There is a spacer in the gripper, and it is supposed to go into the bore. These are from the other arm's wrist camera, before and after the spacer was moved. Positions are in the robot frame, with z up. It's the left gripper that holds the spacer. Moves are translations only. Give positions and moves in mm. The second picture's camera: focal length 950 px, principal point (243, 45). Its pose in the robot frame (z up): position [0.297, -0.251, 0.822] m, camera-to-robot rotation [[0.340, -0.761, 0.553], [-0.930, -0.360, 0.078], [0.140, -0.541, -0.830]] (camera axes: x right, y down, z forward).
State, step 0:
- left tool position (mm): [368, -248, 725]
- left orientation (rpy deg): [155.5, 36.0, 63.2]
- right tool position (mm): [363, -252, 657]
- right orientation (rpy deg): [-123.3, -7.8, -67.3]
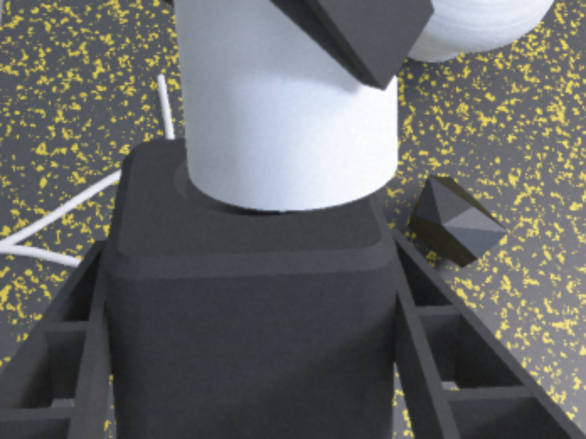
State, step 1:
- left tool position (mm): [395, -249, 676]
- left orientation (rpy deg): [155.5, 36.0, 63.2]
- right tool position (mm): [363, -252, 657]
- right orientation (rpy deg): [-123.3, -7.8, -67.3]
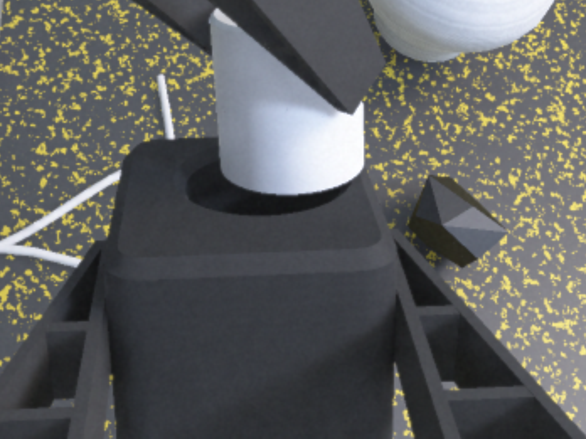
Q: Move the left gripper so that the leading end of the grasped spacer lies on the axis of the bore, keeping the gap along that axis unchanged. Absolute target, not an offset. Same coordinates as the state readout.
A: [390, -245, 678]
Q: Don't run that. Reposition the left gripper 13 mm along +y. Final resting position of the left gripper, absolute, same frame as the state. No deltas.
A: [395, -236, 676]
